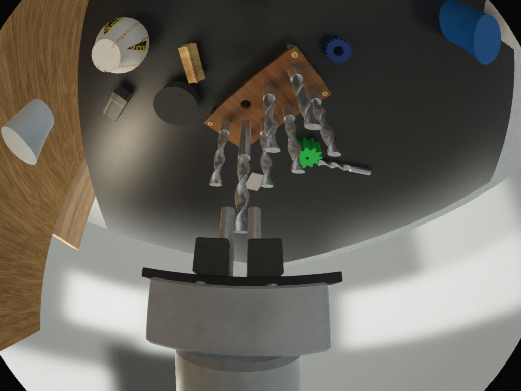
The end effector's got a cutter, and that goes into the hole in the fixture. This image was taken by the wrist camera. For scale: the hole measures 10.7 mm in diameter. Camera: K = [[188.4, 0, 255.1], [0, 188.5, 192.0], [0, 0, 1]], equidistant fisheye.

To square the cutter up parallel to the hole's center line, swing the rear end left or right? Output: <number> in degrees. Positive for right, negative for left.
-1
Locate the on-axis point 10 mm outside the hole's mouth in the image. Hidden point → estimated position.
(245, 110)
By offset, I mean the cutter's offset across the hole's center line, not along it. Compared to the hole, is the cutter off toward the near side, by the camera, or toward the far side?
Toward the far side, 11.1 mm.
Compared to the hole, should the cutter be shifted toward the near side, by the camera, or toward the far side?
Toward the near side, 11.1 mm.
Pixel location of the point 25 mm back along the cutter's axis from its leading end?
(245, 139)
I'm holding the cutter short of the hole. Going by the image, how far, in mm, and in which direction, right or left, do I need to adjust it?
1.8 mm, left
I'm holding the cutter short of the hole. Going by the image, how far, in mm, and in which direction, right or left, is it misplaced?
1.8 mm, right
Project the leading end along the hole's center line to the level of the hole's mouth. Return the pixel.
(246, 113)
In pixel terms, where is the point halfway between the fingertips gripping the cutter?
(241, 211)
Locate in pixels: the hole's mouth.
(245, 104)
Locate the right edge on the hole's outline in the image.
(251, 105)
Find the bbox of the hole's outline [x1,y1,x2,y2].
[240, 100, 251, 109]
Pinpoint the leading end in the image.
(246, 122)
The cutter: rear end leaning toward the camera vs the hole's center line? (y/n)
yes
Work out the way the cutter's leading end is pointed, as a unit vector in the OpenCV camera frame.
[0.00, -0.84, 0.54]
